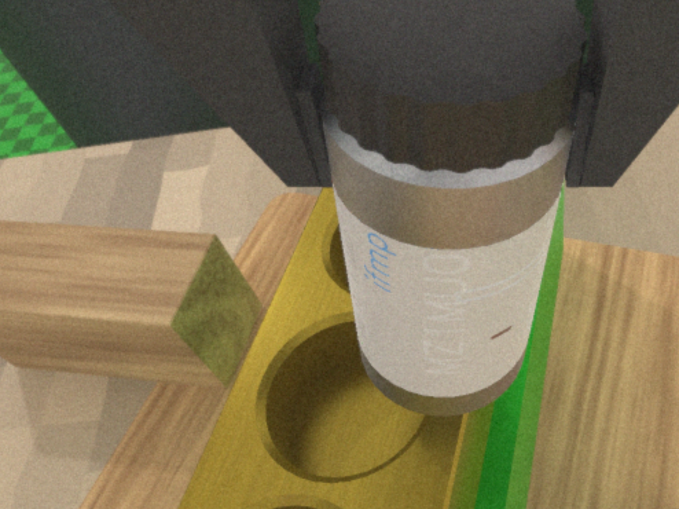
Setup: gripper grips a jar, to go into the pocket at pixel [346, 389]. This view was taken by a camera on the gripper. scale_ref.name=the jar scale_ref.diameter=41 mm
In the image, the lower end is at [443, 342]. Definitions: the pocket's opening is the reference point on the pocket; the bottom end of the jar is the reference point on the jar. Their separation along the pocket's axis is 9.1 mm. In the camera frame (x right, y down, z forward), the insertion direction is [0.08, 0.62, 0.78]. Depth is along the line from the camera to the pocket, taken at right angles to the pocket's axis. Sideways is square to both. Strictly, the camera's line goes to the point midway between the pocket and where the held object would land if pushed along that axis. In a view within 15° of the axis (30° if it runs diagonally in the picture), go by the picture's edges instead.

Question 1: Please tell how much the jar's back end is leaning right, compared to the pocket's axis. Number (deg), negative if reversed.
8

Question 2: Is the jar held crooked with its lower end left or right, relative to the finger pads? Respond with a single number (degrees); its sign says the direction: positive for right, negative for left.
-4

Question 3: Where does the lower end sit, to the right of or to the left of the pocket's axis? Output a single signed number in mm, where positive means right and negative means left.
26.9

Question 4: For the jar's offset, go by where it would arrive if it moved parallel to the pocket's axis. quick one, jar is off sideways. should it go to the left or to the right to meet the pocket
to the left
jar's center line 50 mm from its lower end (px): [447, 209]
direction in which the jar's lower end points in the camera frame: [-0.06, 0.64, 0.77]
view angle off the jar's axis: 30°
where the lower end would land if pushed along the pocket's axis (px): [448, 359]
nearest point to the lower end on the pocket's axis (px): [337, 373]
